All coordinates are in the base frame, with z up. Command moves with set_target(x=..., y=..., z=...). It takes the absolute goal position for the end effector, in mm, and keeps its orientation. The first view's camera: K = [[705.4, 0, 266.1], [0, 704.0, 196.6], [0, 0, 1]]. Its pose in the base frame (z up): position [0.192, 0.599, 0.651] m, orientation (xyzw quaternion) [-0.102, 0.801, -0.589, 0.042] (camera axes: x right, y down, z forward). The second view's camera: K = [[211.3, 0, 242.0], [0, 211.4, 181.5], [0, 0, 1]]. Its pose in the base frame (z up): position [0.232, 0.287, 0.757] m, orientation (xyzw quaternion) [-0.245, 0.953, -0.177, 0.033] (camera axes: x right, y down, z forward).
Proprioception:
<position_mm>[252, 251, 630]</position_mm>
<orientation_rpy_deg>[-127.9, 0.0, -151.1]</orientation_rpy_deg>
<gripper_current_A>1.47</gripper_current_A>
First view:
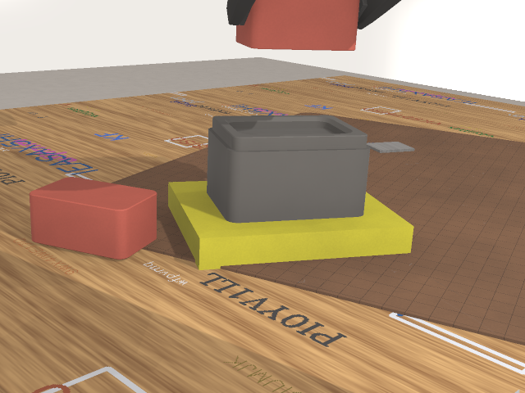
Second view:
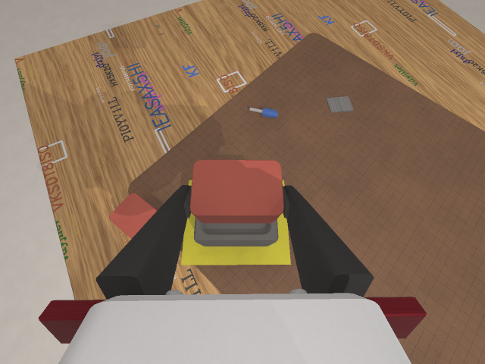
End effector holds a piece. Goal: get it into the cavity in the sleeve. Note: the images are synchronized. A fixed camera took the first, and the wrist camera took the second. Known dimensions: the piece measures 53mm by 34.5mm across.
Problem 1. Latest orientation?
[-127.9, 0.0, -151.1]
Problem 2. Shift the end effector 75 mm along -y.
set_target(x=252, y=176, z=630)
